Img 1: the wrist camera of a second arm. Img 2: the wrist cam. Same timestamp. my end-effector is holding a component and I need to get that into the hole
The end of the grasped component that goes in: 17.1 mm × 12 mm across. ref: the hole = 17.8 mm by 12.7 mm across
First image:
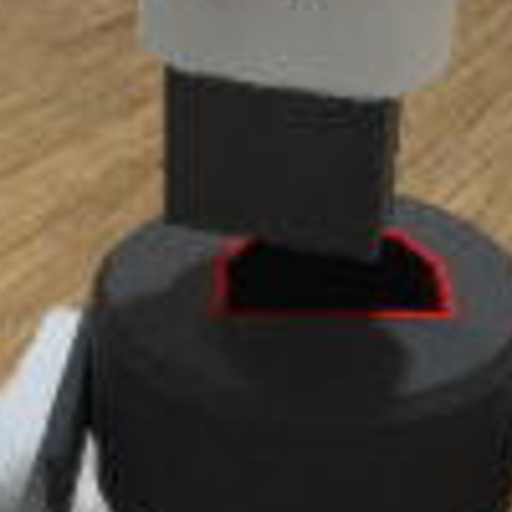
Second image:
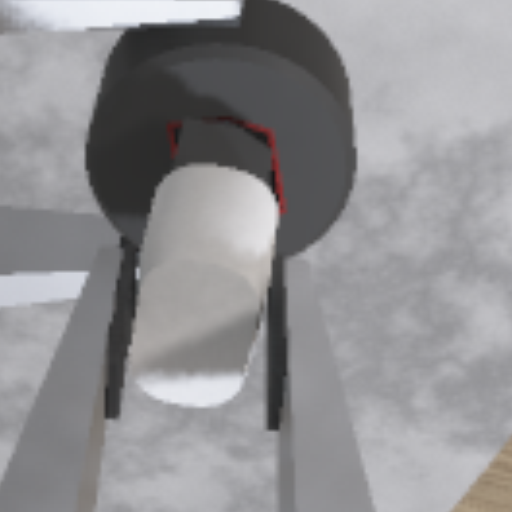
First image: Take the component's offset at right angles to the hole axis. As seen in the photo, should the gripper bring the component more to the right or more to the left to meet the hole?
It should bring it more to the right.
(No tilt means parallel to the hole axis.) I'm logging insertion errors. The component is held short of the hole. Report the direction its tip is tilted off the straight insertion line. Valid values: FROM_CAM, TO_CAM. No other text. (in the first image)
FROM_CAM
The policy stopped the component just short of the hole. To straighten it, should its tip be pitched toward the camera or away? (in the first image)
Its tip should be pitched toward the camera.
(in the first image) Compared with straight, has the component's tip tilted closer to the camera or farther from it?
Farther from the camera.
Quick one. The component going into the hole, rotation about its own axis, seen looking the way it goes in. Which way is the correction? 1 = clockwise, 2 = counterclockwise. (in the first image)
2
